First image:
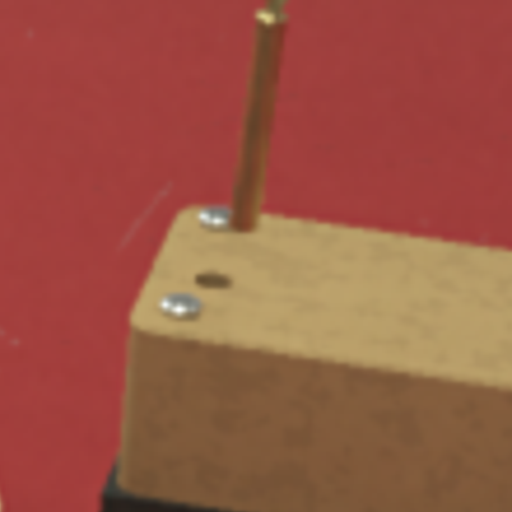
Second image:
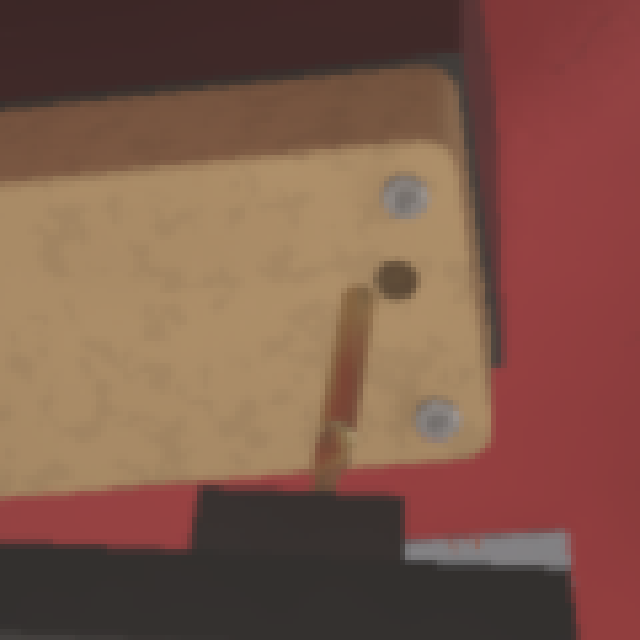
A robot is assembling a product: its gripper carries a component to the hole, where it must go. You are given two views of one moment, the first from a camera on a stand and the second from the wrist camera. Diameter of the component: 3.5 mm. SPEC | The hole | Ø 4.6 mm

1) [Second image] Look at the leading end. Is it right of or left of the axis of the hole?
left
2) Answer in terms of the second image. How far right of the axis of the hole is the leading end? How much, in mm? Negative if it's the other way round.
-3.6
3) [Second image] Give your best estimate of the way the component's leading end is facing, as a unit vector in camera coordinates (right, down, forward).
[0.13, -0.26, 0.96]
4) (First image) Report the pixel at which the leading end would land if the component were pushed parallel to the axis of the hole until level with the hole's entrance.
(236, 293)
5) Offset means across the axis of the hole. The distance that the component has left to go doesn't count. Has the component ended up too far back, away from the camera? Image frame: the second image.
No
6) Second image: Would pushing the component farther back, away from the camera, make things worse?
No
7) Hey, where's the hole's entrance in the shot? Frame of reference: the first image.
(213, 281)
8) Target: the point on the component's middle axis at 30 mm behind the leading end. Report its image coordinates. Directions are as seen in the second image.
(332, 459)
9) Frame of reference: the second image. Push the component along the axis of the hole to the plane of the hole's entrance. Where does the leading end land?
(363, 261)
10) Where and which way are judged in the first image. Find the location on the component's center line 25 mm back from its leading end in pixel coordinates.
(270, 28)
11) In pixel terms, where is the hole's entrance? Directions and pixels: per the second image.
(396, 280)
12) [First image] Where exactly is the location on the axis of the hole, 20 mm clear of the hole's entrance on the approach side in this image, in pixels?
(228, 124)
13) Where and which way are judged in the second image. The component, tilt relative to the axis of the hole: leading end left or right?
right
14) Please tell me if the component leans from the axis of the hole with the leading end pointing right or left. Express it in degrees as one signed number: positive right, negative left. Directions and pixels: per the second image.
2
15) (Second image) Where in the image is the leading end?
(359, 298)
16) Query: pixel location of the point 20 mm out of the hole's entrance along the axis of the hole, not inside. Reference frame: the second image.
(390, 374)
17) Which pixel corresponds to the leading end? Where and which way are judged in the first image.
(242, 228)
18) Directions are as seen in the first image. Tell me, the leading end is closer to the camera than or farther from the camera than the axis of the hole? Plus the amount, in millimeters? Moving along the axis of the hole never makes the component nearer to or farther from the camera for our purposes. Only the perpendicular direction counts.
closer, 2.9 mm
